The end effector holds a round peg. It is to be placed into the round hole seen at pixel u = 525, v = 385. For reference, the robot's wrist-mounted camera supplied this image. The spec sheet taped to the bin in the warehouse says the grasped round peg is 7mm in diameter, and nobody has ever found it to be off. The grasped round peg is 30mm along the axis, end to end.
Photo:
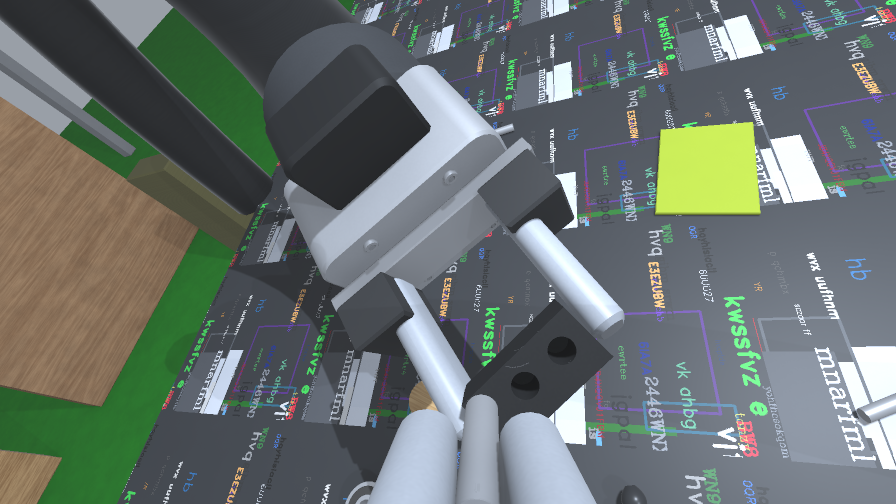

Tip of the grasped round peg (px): (481, 409)
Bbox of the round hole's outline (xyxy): [511, 371, 539, 399]
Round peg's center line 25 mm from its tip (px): (477, 496)
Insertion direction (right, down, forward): [0.09, -0.01, 1.00]
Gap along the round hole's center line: 20.7 mm
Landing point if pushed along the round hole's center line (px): (483, 378)
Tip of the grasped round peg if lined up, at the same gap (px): (533, 419)
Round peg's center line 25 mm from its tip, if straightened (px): (477, 475)

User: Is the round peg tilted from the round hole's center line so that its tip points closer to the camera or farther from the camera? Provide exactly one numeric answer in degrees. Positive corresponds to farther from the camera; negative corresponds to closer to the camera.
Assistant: -8

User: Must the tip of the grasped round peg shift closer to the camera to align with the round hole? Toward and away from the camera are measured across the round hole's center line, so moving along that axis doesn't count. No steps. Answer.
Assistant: No

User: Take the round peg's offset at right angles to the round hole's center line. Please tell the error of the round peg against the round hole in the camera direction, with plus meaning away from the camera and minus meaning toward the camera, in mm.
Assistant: -2.6 mm
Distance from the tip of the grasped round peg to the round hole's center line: 11.1 mm
